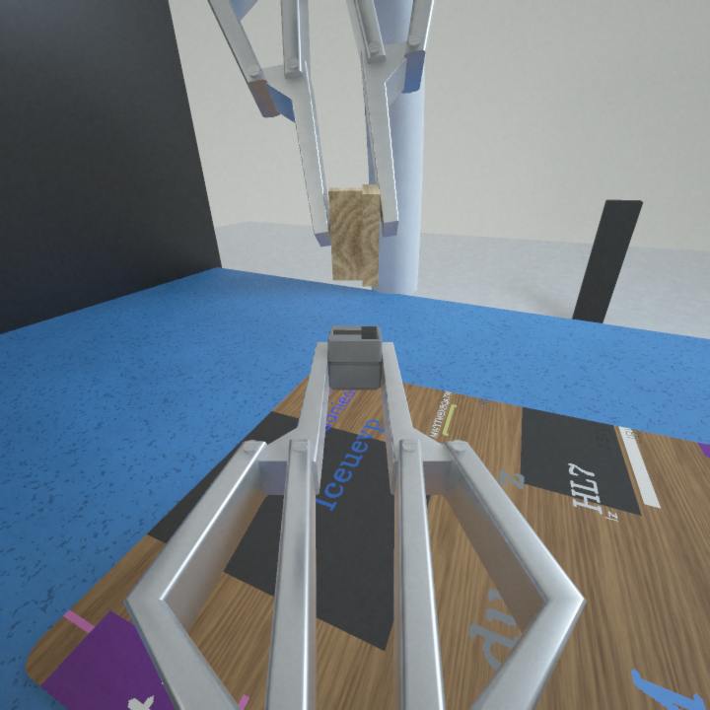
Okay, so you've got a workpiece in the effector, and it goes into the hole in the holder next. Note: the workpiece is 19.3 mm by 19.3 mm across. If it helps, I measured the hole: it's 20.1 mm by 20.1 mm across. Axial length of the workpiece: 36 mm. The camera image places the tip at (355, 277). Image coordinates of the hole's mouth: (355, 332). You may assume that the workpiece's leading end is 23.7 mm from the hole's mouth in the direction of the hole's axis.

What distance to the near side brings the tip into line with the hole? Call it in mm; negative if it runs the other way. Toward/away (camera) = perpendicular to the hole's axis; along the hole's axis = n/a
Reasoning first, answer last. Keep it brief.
Tip at (355, 277), hole at (355, 332)
Gap along the axis ≈ 23.7 mm
Pushed straight in, it lands at (355, 329)
Its miss has a component of 3.2 px to the far side
Scale that way ≈ 0.62 px/mm
Offset = 3.2 / 0.62 = 5.2 mm
=> 5.2
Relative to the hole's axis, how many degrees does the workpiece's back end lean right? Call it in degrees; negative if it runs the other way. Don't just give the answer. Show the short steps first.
Tip at (355, 277)
30 mm back along its center line: (354, 205)
If it were straight, that would be at (355, 203)
The difference has a component of 1.1 px left
At about 2.48 px/mm, that's 1.1 / 2.48 = 0.4 mm
Its back end leans asin(0.4 / 30) = 1° that way, so its tip points right
=> -1
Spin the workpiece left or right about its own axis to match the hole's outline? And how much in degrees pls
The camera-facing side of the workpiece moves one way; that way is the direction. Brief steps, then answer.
Across its tip, its midline runs from (333, 277) to (377, 277)
Matched to the hole, that would run from (333, 277) to (377, 277)
So it's rolled about 0°
=> 0 deg
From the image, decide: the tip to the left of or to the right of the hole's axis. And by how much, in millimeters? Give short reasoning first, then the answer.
Tip at (355, 277), hole at (355, 332)
Gap along the axis ≈ 23.7 mm
Pushed straight in, it lands at (355, 329)
Its miss has a component of 0.2 px left
Scale that way ≈ 2.18 px/mm
Offset = 0.2 / 2.18 = 0.1 mm
=> left, 0.1 mm
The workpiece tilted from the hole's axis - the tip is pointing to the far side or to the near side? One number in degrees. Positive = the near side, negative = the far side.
-15
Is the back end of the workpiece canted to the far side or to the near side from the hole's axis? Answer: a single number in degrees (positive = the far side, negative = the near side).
-15
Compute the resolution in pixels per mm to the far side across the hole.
0.6
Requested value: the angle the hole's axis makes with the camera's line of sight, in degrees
73 deg
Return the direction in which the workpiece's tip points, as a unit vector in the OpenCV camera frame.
[0.01, 0.82, 0.57]
